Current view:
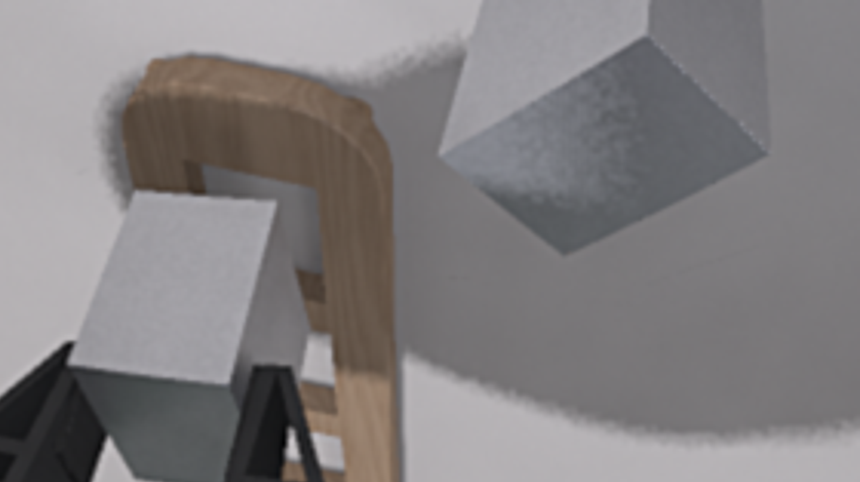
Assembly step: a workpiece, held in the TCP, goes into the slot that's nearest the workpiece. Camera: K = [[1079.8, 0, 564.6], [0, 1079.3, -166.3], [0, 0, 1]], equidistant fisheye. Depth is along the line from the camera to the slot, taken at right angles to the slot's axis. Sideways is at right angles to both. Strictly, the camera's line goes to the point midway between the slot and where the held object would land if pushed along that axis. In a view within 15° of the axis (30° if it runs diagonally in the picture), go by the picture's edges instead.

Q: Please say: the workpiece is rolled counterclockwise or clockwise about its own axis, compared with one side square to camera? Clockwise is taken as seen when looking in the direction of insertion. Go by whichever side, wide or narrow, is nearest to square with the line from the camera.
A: Counterclockwise
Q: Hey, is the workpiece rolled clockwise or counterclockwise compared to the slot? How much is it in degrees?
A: 6.0 deg counterclockwise
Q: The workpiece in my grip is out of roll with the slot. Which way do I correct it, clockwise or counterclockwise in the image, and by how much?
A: Clockwise, by 6.0°.
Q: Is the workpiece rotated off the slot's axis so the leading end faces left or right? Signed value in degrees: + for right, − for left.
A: -5.2
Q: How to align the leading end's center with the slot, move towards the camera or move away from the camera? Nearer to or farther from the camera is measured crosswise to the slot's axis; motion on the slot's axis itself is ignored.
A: Away
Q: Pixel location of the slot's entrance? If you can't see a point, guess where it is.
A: (256, 236)
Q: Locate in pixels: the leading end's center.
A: (226, 264)
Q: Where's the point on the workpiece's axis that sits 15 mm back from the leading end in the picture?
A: (200, 353)
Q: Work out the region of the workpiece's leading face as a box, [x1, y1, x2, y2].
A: [135, 190, 310, 328]
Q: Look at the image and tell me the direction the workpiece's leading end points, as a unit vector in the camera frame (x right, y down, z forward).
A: [0.00, -0.46, 0.89]
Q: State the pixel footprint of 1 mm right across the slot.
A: 6.8
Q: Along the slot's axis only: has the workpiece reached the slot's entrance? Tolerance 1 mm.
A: No
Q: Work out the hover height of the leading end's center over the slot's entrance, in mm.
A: 13.1
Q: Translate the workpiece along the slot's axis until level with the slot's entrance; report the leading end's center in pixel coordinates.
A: (256, 194)
